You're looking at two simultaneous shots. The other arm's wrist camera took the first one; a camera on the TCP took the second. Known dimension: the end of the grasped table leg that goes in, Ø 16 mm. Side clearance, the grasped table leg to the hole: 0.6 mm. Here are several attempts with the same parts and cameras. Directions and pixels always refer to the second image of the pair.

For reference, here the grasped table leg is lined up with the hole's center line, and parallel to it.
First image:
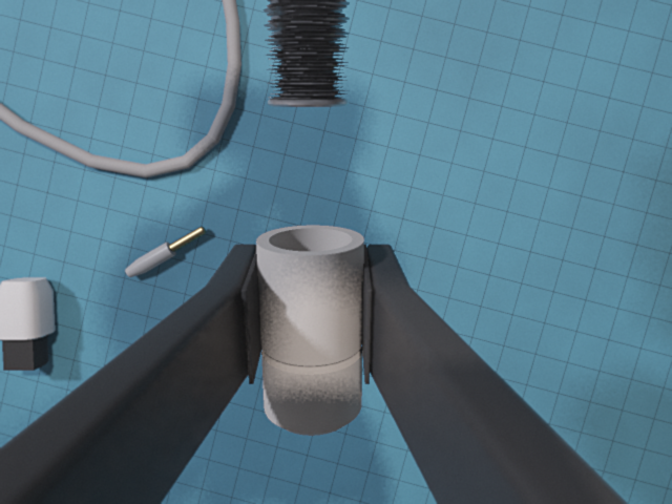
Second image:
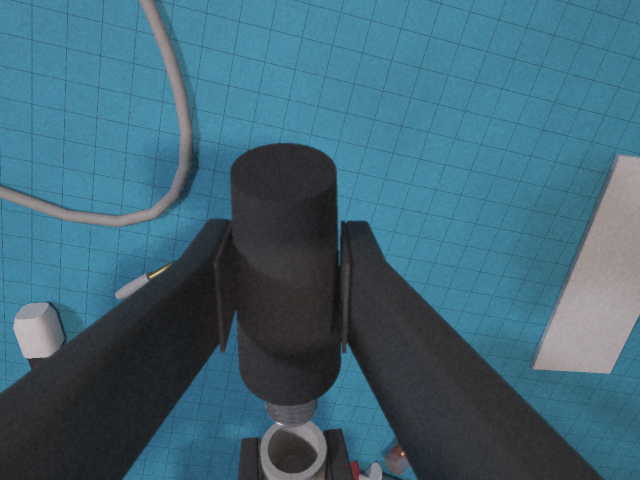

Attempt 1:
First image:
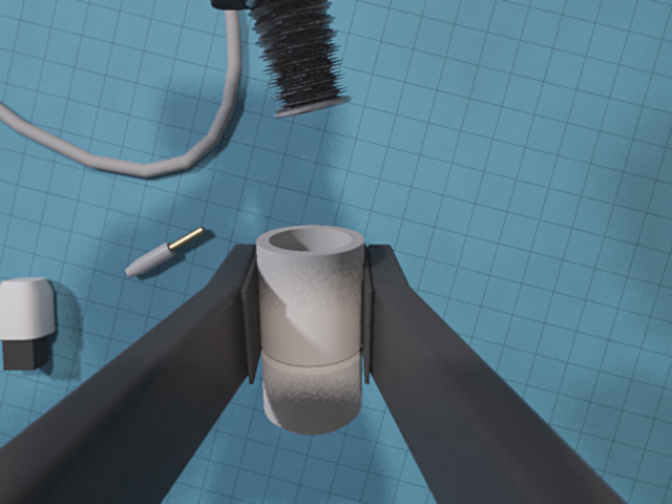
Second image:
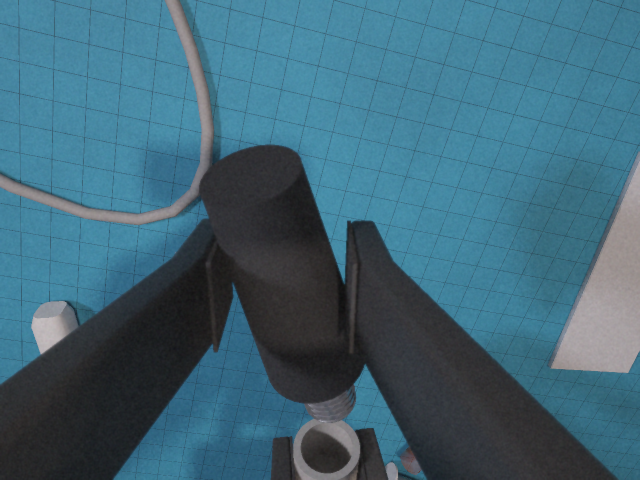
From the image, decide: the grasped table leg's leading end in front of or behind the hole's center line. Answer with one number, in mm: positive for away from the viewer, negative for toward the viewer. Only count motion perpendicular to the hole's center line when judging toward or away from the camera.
1.7
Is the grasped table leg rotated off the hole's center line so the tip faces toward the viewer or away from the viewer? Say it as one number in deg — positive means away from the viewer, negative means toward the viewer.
2
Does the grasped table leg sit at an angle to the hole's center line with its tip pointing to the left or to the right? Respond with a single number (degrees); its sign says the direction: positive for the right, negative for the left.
13
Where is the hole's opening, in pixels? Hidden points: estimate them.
(326, 447)
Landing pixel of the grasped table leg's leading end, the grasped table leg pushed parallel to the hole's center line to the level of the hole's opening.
(328, 442)
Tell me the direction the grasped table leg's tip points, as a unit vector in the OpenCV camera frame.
[0.20, 0.74, 0.64]
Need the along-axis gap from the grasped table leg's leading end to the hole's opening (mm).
25.6
